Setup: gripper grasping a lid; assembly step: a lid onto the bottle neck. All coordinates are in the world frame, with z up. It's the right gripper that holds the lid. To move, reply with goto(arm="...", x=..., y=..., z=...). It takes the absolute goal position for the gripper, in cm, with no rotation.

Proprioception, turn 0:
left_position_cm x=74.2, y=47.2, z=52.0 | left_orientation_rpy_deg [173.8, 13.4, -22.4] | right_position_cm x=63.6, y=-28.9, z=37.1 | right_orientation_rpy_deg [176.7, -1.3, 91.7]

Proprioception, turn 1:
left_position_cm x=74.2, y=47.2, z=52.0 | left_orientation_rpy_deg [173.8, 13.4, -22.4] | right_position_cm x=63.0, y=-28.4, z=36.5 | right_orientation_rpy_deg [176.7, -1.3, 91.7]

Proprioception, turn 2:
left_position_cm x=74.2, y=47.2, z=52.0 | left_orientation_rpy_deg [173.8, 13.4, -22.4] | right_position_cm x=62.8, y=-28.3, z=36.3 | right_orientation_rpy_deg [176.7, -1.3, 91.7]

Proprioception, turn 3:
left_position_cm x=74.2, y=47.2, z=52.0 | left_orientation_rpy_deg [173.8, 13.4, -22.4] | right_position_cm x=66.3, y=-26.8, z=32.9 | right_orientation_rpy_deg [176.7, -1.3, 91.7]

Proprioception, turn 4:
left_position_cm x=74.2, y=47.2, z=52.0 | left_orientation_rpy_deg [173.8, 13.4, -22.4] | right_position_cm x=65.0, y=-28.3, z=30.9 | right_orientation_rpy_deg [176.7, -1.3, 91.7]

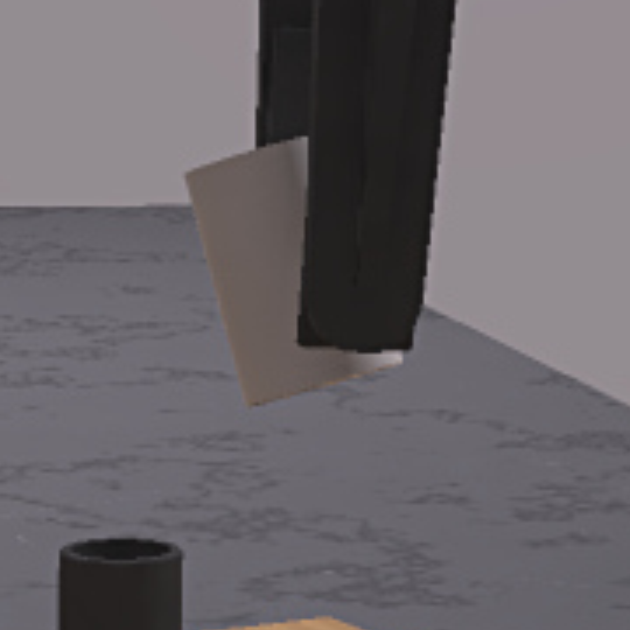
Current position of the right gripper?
x=65.0, y=-28.3, z=30.9
